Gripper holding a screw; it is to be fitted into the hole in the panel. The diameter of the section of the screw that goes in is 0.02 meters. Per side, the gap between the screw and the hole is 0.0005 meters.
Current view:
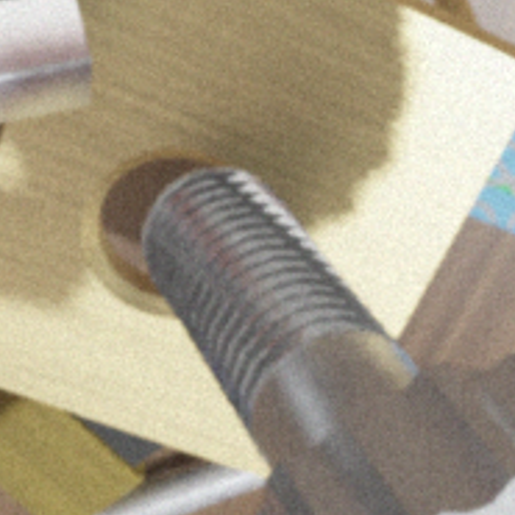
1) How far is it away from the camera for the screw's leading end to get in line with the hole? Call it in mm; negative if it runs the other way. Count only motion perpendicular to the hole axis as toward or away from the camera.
1.8
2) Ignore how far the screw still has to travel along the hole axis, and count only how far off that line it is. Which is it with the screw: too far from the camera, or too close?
Too close to the camera, 1.8 mm.
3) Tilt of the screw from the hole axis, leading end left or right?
left
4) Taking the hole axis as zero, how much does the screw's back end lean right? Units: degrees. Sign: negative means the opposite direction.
16
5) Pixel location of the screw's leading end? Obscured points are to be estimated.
(213, 234)
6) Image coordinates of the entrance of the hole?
(178, 236)
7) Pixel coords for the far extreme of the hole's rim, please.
(178, 306)
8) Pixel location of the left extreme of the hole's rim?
(96, 234)
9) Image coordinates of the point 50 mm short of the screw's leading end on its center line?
(344, 421)
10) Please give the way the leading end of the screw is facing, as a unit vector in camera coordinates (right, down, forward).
[-0.43, -0.50, 0.75]
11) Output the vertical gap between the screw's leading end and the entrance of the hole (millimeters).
2.6 mm
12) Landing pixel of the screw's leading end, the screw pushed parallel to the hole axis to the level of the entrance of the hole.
(213, 225)
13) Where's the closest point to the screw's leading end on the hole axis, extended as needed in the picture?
(178, 245)
